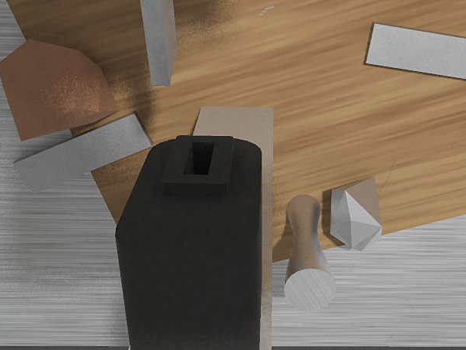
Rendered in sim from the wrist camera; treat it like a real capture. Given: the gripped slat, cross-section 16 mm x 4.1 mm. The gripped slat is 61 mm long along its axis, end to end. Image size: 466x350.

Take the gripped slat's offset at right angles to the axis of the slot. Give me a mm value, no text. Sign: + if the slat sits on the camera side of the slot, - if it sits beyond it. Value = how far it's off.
-26
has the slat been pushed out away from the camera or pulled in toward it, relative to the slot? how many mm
pushed out away from the camera, 26 mm
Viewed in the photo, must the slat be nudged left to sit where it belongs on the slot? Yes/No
No
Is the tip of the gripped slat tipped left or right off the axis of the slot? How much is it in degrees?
right, 2°
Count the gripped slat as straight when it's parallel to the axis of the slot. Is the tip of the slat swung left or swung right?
It's swung right.
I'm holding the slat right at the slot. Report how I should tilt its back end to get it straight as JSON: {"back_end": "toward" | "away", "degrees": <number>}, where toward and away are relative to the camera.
{"back_end": "away", "degrees": 16}
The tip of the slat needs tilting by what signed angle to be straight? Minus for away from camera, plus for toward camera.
+16°
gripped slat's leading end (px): (165,67)
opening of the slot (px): (199,157)
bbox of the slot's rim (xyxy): [182, 142, 215, 174]
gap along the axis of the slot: 12 mm
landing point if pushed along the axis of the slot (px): (168,115)
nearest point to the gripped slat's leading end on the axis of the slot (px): (196,103)
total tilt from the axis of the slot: 16°
